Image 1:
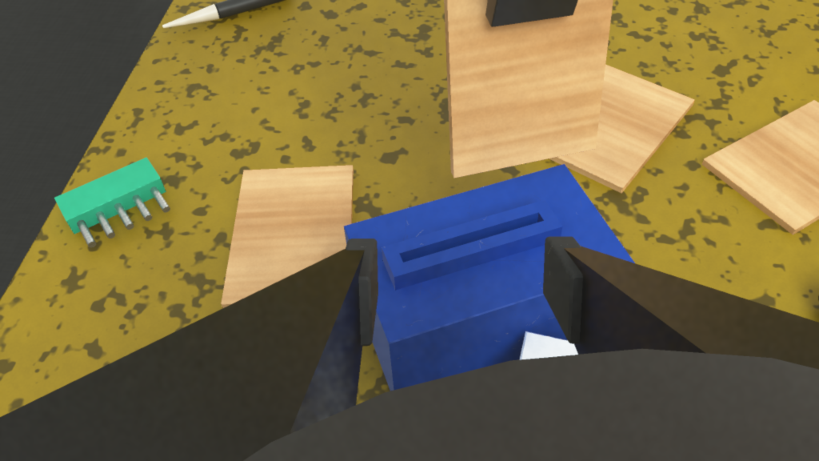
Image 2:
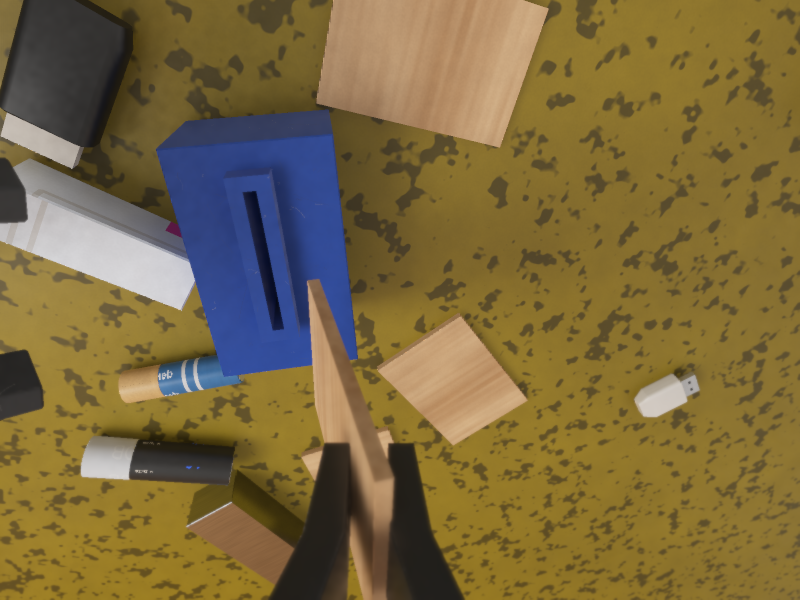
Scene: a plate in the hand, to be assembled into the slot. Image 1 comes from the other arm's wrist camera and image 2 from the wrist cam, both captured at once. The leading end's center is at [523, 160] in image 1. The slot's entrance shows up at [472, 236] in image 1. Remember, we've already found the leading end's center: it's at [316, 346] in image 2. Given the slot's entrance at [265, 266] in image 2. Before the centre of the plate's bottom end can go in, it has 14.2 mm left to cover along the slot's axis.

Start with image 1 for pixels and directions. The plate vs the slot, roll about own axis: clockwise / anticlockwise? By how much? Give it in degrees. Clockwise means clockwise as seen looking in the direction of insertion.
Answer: 5 deg clockwise
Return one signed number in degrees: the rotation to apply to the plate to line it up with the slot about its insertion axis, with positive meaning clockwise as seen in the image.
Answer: -5
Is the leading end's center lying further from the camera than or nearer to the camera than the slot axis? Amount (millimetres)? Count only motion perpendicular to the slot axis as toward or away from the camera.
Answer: 22.0 mm further
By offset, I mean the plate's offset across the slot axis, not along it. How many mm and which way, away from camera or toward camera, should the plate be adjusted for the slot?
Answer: 22.0 mm toward the camera.
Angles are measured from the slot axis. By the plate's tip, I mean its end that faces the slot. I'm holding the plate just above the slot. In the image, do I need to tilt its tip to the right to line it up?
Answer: No
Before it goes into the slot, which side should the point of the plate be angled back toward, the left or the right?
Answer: It should be angled back toward the left.
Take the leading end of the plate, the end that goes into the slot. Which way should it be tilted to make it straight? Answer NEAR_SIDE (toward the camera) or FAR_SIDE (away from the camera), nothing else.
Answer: FAR_SIDE
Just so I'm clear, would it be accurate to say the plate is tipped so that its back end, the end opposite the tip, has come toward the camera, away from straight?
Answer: No
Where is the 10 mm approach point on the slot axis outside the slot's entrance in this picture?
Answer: [473, 216]
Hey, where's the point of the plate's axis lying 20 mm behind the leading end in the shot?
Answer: [526, 107]
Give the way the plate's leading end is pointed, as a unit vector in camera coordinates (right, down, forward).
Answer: [0.07, 0.76, 0.65]
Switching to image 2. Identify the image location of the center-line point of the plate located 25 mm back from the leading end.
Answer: [332, 400]
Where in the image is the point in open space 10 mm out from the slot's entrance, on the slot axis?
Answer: [262, 281]
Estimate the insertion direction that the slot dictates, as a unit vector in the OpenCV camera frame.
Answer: [-0.15, -0.50, 0.85]
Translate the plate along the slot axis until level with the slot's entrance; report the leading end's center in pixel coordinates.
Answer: [316, 321]
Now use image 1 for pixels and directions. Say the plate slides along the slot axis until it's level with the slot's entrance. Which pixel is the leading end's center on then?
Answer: [520, 191]
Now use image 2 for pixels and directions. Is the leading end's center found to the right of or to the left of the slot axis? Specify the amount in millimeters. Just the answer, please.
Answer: 17.4 mm right
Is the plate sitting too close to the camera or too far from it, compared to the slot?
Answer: Too far
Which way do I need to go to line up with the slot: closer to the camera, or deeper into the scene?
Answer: Closer to the camera.
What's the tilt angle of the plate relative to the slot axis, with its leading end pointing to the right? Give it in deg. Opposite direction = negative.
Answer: -9
